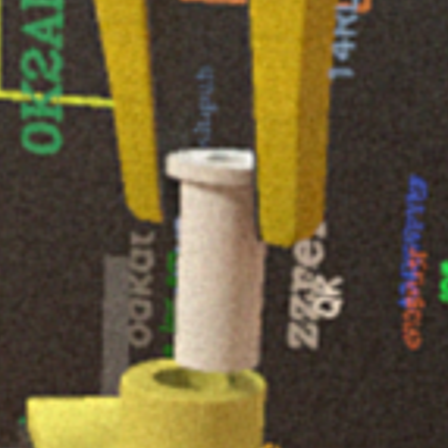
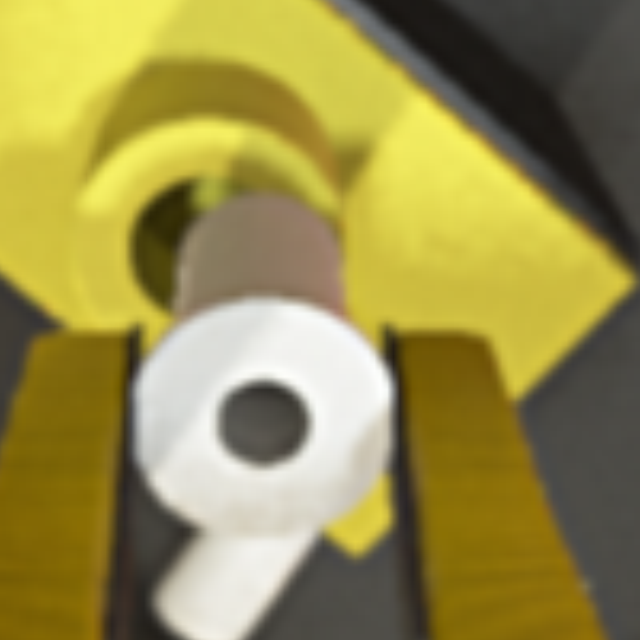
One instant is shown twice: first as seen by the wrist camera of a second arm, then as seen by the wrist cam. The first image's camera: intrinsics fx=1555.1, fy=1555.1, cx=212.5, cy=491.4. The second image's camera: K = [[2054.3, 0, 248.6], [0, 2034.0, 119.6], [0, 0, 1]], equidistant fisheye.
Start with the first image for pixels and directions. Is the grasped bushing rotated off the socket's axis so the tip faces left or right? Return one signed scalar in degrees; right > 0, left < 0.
0

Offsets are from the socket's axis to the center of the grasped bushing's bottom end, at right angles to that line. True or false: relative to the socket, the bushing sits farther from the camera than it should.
False

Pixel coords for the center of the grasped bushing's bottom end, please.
(216, 360)

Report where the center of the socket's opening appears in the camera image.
(193, 378)

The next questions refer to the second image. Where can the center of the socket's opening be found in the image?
(207, 251)

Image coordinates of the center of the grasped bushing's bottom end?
(261, 268)

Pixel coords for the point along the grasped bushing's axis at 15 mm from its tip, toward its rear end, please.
(262, 345)

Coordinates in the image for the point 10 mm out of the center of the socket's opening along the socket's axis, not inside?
(204, 298)

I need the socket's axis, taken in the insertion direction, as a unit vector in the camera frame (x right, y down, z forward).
[0.00, -0.26, 0.97]

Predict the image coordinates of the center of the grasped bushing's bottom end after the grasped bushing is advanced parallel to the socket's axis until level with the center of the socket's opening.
(260, 252)

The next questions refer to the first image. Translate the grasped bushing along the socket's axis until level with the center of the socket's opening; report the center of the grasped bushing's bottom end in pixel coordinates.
(215, 384)

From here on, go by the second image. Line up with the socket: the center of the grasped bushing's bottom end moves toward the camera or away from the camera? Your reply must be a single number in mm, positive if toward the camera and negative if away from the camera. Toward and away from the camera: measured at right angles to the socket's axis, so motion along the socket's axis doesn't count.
0.0
